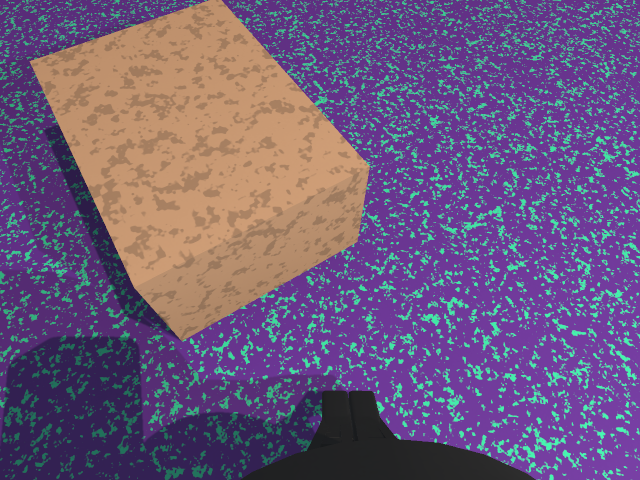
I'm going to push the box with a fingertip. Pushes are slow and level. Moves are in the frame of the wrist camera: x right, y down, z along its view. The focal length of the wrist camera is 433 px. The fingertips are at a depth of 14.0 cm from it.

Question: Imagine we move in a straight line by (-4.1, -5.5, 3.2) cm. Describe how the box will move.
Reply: It slides along with almost no turn.
